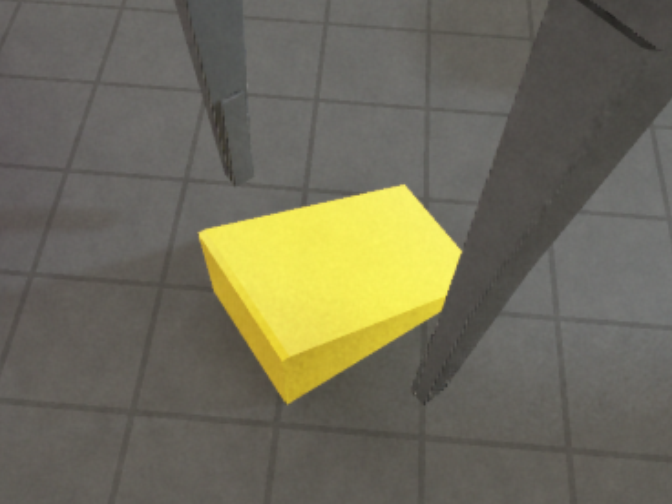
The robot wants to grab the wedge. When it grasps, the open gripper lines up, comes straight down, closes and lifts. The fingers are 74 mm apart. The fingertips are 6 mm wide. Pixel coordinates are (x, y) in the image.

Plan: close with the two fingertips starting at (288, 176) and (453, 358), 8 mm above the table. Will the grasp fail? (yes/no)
no
